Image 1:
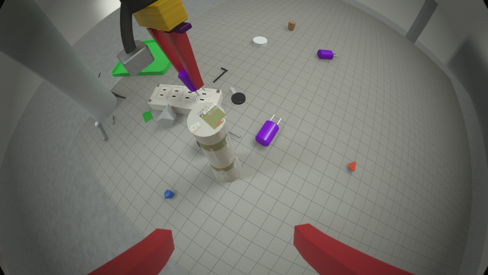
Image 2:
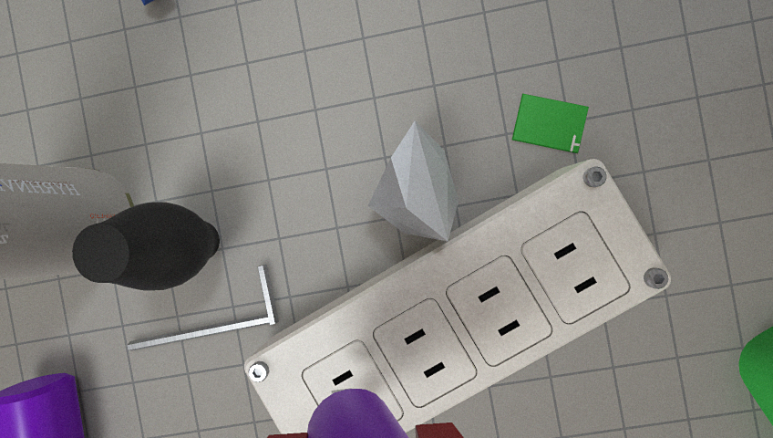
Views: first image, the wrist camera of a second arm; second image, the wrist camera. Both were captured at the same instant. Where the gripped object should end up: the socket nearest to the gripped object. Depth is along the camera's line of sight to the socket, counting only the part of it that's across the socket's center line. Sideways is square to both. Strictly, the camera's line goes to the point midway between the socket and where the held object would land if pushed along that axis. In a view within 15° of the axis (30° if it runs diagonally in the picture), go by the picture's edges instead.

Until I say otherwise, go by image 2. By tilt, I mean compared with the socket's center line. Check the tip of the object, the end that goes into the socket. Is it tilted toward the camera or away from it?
Away from it
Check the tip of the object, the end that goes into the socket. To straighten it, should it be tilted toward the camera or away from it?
Toward the camera
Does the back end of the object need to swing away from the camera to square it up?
Yes
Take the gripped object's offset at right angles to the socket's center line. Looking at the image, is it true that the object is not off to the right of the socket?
Yes
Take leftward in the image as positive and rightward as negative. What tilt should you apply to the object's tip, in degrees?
-13°
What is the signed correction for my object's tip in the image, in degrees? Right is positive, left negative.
13°
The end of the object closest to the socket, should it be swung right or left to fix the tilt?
It should be swung right.
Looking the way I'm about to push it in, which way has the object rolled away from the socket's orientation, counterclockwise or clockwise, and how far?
Clockwise, 29°.
